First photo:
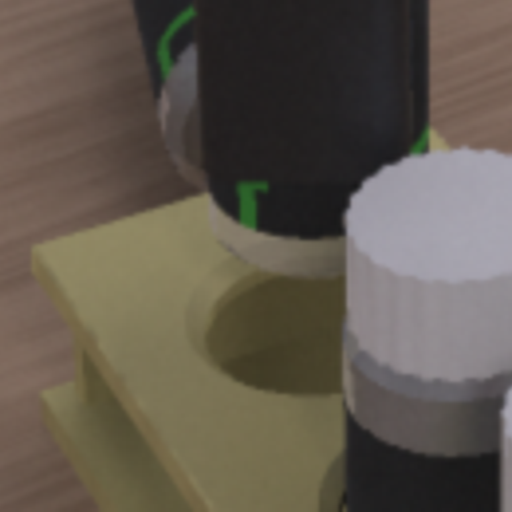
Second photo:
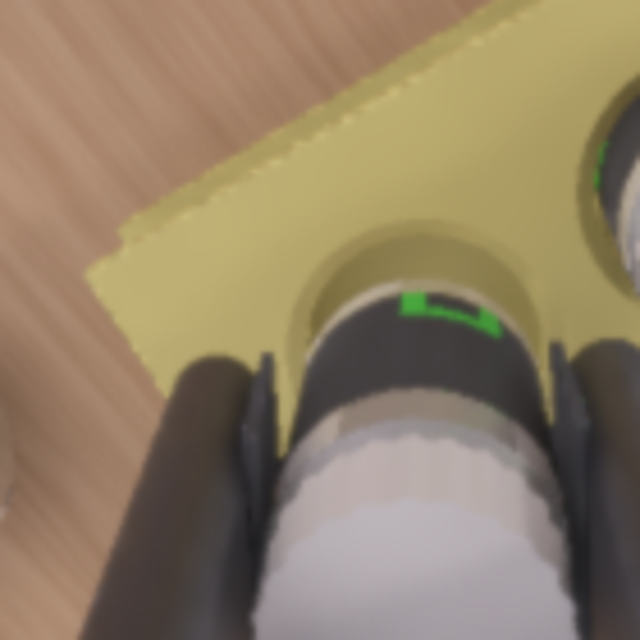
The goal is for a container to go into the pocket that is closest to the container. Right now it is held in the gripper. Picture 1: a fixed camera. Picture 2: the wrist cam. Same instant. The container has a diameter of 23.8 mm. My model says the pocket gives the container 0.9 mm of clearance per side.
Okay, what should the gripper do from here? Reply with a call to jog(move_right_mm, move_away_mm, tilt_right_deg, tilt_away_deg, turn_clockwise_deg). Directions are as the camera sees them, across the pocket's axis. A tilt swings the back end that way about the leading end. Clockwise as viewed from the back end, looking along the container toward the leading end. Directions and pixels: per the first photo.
jog(-0.2, -0.1, 0, 0, 0)
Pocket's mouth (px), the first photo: (321, 310)
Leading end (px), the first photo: (320, 223)
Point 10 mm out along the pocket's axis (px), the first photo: (319, 236)
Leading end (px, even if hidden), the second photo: (421, 388)
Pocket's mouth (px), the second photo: (424, 354)
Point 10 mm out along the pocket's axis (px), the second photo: (423, 384)
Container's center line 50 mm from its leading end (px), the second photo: (415, 611)
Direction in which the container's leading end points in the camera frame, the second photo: [0.02, -0.33, 0.94]
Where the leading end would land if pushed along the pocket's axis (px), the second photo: (422, 353)
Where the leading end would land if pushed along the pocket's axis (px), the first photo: (323, 309)

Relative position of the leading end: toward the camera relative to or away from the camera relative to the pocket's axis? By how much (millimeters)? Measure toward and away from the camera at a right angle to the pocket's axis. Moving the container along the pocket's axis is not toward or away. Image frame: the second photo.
0 mm
